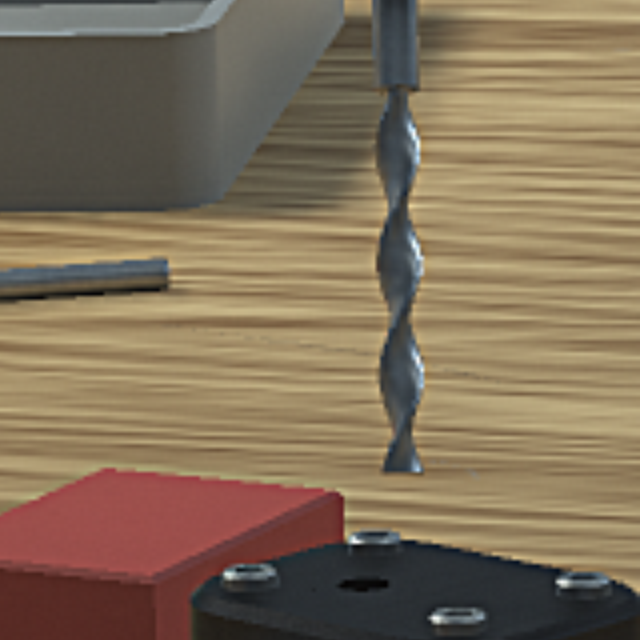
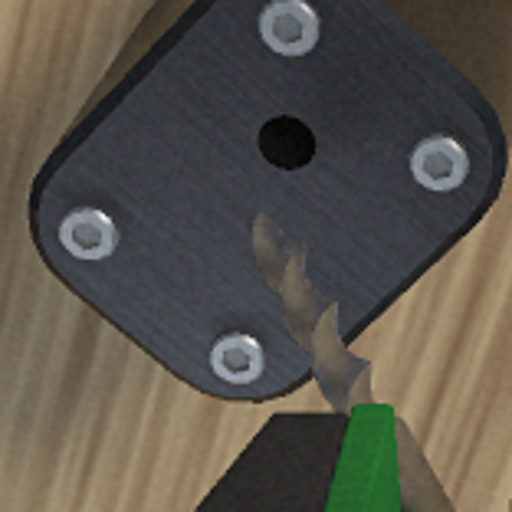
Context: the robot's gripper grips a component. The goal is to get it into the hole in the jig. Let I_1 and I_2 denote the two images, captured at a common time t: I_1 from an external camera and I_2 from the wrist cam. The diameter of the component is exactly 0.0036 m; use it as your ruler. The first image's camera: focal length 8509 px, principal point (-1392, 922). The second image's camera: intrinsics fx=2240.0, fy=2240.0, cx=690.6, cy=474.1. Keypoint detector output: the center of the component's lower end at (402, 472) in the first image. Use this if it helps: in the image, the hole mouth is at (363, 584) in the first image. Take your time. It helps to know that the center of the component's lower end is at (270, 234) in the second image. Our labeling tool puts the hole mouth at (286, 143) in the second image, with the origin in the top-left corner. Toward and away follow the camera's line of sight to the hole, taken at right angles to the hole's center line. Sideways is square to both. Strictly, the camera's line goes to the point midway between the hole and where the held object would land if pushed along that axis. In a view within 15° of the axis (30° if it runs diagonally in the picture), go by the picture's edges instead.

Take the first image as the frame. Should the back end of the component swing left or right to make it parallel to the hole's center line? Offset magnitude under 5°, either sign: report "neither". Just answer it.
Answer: neither

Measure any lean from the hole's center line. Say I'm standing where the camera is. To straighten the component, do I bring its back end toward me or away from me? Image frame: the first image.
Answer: Toward

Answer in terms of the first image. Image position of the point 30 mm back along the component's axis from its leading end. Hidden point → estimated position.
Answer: (396, 92)

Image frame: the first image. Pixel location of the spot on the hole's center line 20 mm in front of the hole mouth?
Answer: (358, 335)

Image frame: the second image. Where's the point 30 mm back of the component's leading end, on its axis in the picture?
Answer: (379, 437)

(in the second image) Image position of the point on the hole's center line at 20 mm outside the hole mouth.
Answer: (236, 258)

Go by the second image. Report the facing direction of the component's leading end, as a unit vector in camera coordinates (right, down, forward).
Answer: [-0.36, -0.47, 0.81]

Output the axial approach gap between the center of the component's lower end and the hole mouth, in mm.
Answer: 8.9 mm

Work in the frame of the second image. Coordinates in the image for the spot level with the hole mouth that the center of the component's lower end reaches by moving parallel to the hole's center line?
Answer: (290, 184)

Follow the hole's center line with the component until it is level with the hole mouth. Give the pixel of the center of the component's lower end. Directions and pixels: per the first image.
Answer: (405, 583)

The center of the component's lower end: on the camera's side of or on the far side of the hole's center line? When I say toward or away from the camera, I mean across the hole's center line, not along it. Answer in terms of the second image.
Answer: far side

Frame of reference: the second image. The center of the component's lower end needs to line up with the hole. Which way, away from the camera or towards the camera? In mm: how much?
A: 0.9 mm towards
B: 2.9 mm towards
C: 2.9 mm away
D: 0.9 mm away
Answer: B
